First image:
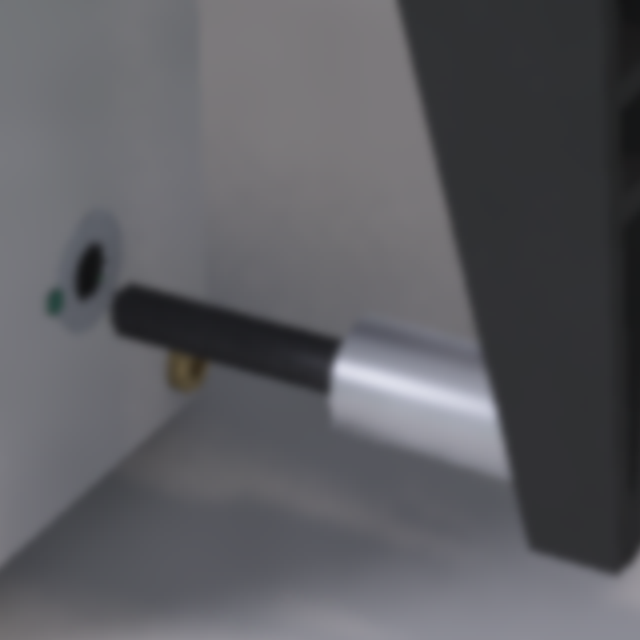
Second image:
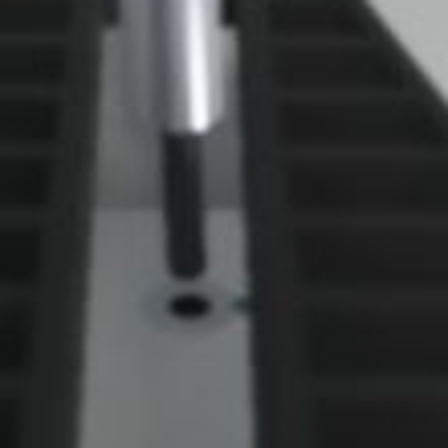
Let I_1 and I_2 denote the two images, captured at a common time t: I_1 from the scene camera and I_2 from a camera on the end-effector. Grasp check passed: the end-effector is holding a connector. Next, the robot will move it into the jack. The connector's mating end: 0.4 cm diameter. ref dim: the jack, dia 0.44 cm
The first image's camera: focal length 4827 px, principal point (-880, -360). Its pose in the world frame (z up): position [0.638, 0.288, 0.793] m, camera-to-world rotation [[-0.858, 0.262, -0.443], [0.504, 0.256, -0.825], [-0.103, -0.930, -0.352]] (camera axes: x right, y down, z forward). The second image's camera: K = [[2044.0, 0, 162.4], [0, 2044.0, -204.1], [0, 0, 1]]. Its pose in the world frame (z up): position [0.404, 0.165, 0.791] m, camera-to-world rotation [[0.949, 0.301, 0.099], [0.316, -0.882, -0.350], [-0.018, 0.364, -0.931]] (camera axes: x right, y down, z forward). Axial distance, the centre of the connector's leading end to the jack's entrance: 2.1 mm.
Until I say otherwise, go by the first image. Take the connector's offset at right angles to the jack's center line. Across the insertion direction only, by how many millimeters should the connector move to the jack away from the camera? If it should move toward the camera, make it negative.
-2 mm
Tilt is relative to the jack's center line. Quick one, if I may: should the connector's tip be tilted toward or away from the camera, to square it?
Away
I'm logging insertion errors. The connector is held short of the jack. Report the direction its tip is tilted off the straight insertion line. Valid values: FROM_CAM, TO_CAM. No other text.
TO_CAM
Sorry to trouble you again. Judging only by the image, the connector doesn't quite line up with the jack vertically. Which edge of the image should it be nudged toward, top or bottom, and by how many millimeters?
Top, 2 mm
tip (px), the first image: (118, 307)
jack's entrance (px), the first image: (89, 271)
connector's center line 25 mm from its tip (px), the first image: (455, 399)
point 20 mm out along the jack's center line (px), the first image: (349, 343)
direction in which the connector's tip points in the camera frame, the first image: [-0.78, -0.16, 0.60]
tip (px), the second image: (187, 273)
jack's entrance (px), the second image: (189, 306)
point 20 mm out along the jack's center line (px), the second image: (190, 125)
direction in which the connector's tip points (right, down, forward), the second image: [0.04, 0.94, 0.34]
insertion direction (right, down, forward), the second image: [0.00, 0.93, 0.36]
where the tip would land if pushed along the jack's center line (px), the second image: (187, 292)
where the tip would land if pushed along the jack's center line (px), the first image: (92, 300)
